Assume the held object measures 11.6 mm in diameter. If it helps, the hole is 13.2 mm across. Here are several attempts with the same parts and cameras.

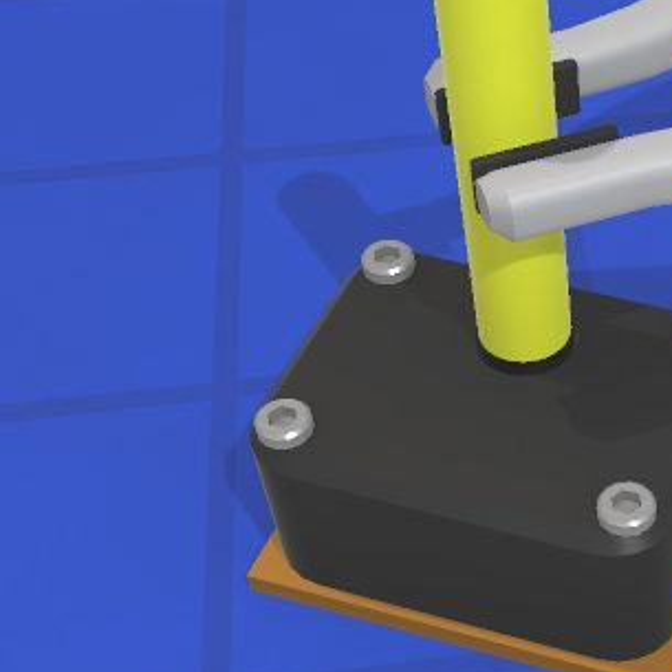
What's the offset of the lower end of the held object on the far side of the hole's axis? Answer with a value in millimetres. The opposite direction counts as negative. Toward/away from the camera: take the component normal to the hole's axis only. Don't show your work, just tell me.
0
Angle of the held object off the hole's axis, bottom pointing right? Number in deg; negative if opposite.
0.0
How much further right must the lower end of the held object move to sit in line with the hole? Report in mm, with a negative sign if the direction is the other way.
0

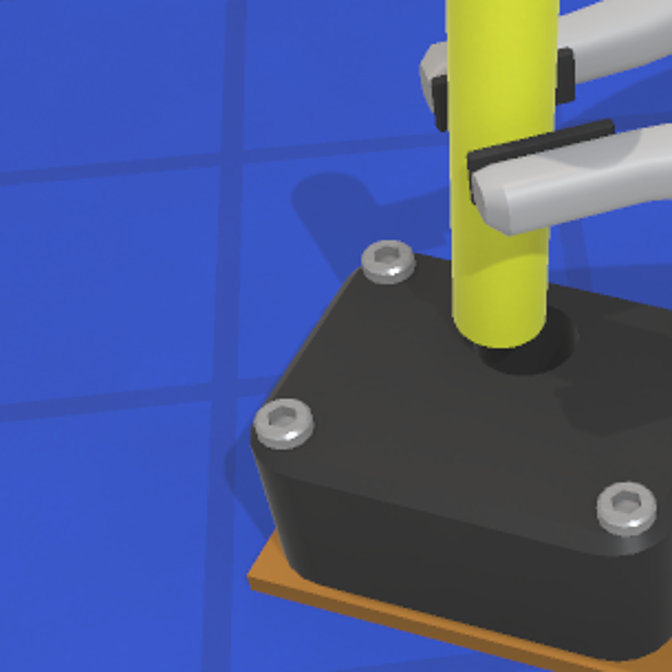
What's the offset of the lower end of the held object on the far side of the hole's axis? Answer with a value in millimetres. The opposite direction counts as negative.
3
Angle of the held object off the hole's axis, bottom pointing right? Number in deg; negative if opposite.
-5.1
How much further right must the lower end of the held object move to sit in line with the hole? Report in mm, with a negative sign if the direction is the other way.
3

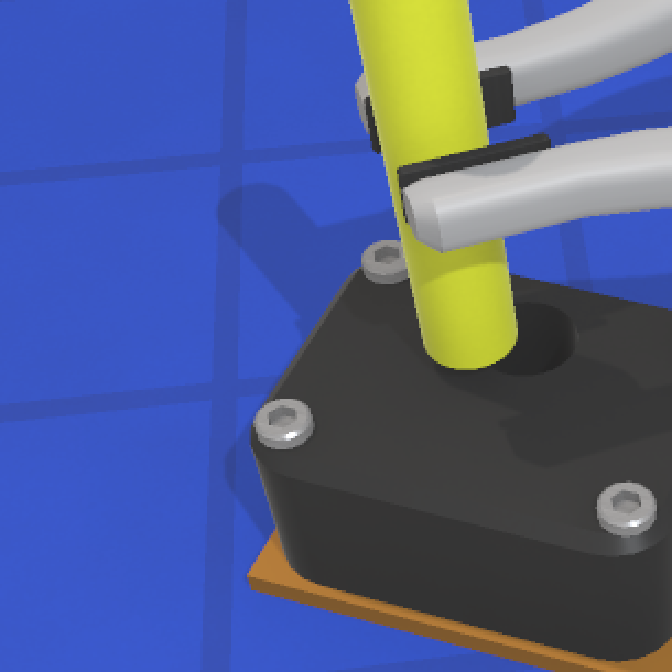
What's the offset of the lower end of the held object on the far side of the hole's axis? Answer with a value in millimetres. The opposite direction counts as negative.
-2
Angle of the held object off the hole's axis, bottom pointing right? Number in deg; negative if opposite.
1.7
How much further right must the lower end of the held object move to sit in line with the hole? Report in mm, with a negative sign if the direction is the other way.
7

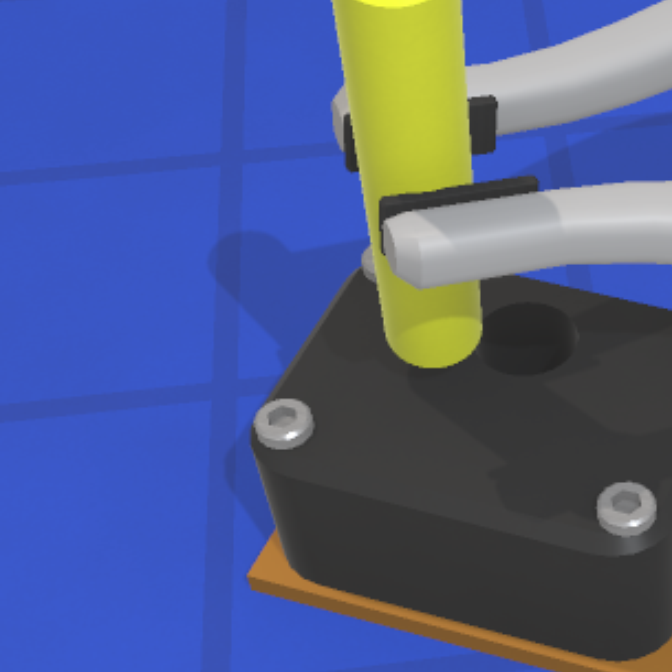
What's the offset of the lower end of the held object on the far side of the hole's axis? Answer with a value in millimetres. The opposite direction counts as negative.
-3
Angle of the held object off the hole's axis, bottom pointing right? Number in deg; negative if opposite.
-2.1
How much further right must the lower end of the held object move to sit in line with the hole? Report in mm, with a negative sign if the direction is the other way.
11

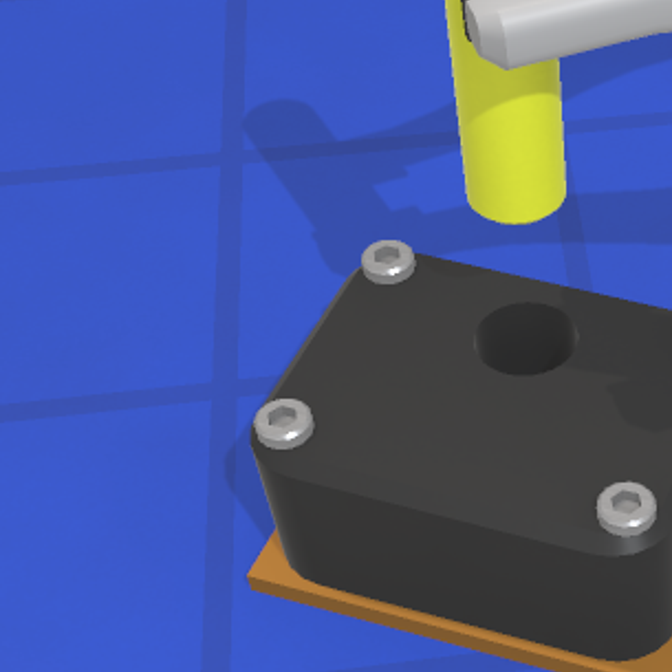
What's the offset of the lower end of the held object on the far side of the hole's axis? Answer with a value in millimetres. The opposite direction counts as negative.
3
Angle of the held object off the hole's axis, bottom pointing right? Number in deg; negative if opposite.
-0.7
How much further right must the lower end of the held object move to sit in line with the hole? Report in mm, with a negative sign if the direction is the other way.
-1

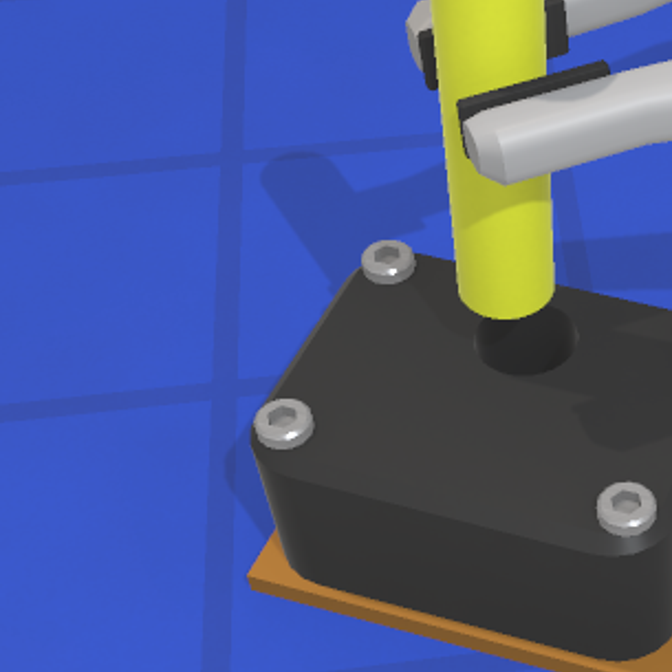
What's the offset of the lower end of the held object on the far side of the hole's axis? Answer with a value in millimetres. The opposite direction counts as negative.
0
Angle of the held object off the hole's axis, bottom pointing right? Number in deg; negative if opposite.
-1.9
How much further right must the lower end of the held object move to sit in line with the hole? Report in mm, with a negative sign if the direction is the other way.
2

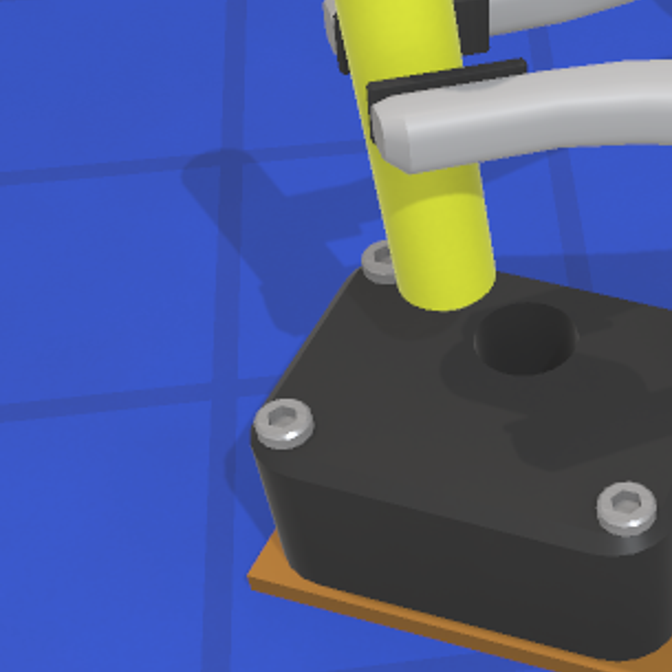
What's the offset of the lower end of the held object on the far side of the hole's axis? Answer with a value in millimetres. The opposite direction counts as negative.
-2
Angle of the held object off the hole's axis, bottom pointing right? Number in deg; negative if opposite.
1.8
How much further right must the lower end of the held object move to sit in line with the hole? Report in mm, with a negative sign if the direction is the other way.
9

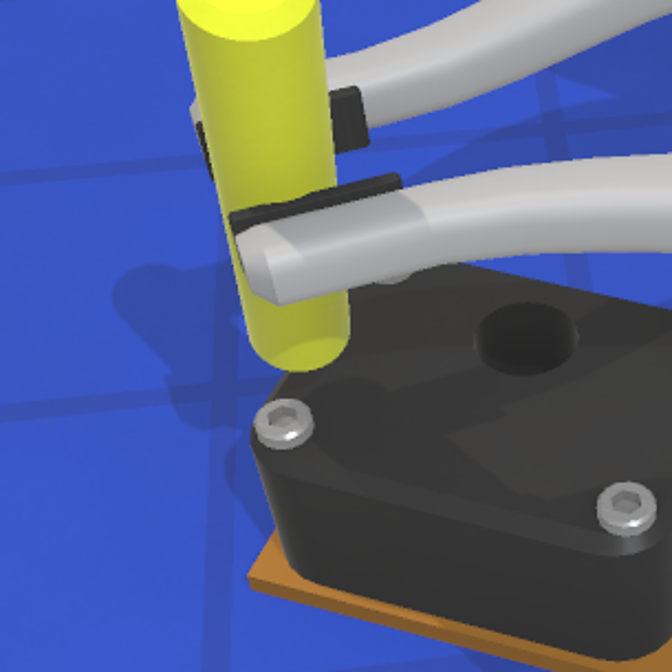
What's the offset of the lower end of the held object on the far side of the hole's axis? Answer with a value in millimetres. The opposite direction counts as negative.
-5
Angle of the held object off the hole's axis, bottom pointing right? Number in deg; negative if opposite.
-4.2
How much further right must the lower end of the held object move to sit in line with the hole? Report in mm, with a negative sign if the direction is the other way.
26
